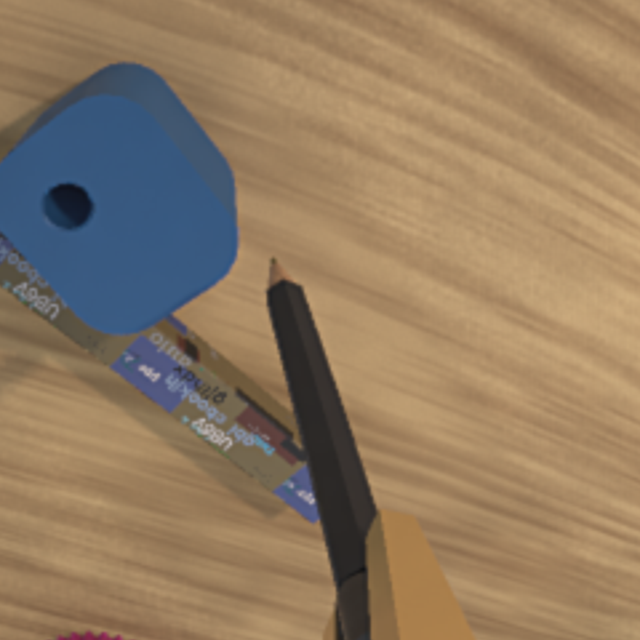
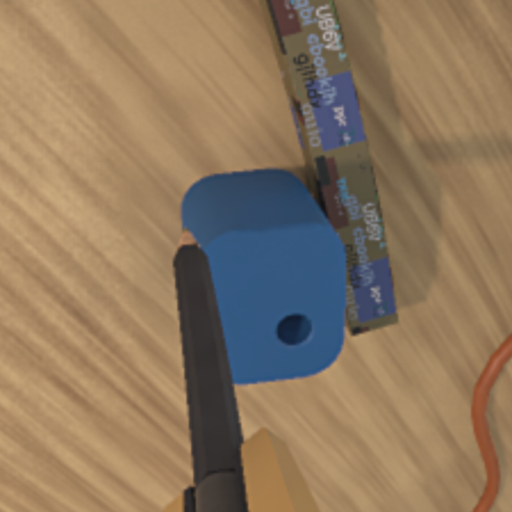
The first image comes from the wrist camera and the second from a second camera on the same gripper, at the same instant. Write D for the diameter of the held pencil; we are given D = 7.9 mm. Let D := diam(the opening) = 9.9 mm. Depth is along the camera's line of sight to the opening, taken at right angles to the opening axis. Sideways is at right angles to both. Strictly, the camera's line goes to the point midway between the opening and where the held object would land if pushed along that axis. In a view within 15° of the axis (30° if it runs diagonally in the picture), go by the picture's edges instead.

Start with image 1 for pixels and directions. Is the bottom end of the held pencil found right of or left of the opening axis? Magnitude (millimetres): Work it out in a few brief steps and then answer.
Leading end at [272, 259], opening at [67, 207]
Gap along the axis ≈ 0.2 mm
Pushed straight in, it lands at [272, 258]
Its miss has a component of 212.1 px right
Scale that way ≈ 4.96 px/mm
Offset = 212.1 / 4.96 = 42.8 mm
Answer: 42.8 mm right
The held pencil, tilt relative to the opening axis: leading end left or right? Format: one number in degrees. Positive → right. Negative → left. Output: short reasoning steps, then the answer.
Leading end at [272, 259]
50 mm back along its center line: [310, 384]
If it were straight, that would be at [290, 380]
The difference has a component of 20.7 px right
At about 6.33 px/mm, that's 20.7 / 6.33 = 3.3 mm
Its back end leans asin(3.3 / 50) = 4° that way, so its leading end points left
Answer: -4
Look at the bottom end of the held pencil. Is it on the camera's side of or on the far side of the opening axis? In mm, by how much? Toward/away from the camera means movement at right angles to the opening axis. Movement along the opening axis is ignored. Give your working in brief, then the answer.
Image 1: leading end at [272, 259], opening at [67, 207]
Image 2: leading end at [185, 228], opening at [294, 331]
Let g be the gap along the axis, d the offset away from image 1's camera, and s the offset to the right in image 1
s ≈ 42.8 mm
In image 1 it looks -8.5 mm out along the axis: 0.35 g + 0.88 d - 0.32 s = -8.5
In image 2 it looks -33.2 mm out along the axis: 0.57 g - 0.38 d - 0.73 s = -33.2
Solving: g = 0.4 mm, d = 5.7 mm
Answer: 5.7 mm to the far side
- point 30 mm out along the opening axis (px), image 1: [40, 263]
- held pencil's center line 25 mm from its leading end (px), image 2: [192, 271]
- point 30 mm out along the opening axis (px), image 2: [321, 398]
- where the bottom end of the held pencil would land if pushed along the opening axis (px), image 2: [185, 228]
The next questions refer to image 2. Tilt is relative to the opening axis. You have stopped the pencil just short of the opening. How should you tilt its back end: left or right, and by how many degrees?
Right, 2°
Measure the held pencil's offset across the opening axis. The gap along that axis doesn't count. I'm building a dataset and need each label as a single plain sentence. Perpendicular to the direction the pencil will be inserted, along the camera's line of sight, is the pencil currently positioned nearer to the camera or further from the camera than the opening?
It is positioned nearer to the camera.
